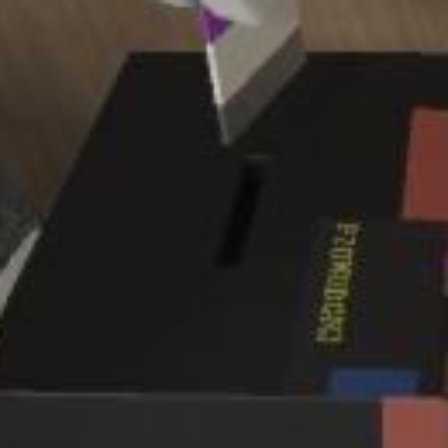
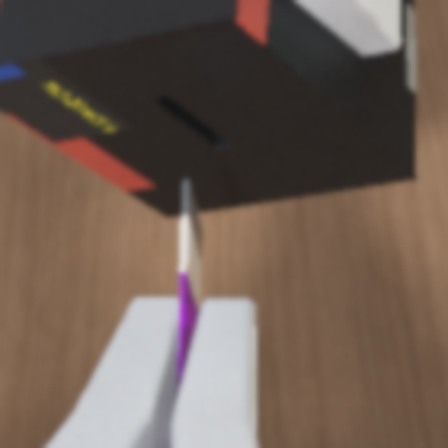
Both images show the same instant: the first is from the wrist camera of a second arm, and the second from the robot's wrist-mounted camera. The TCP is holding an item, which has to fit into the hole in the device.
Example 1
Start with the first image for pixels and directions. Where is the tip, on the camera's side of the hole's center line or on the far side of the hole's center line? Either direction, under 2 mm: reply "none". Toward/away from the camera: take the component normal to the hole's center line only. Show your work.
The first image: tip at [267, 100], hole at [243, 207]
The second image: tip at [193, 205], hole at [191, 123]
Let g be the gap along the axis, d the offset away from the first image's camera, and s the offset to the right in the first image
s ≈ 2.6 mm
In the first image it looks 8.7 mm out along the axis: 0.81 g + 0.58 d - 0.01 s = 8.7
In the second image it looks 1.3 mm across the axis (right is positive): 0.71 d - 0.71 s = 1.3
Solving: g = 7.6 mm, d = 4.4 mm
=> Far side

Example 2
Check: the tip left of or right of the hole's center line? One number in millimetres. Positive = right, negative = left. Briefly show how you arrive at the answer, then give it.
Tip at [267, 100], hole at [243, 207]
Gap along the axis ≈ 7.7 mm
Pushed straight in, it lands at [269, 174]
Its miss has a component of 28.0 px right
Scale that way ≈ 10.78 px/mm
Offset = 28.0 / 10.78 = 2.6 mm
=> 2.6

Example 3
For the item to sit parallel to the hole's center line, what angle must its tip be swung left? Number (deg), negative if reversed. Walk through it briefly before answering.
Tip at [267, 100]
10 mm back along its center line: [250, 4]
If it were straight, that would be at [263, 2]
The difference has a component of 12.6 px left
At about 10.76 px/mm, that's 12.6 / 10.76 = 1.2 mm
Its tail end leans asin(1.2 / 10) = 7° that way, so its tip points right
=> 7

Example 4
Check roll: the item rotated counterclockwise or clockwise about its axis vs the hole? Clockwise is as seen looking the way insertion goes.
Clockwise

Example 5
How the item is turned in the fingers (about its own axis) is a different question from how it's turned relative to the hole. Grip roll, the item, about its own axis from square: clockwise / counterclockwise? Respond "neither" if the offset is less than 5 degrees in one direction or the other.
neither
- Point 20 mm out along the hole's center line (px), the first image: [235, 5]
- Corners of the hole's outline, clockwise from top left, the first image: [247, 157], [267, 157], [238, 264], [215, 264]
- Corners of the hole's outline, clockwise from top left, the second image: [151, 100], [166, 97], [229, 145], [215, 147]
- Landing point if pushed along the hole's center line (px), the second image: [200, 140]

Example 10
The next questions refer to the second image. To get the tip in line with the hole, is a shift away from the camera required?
No
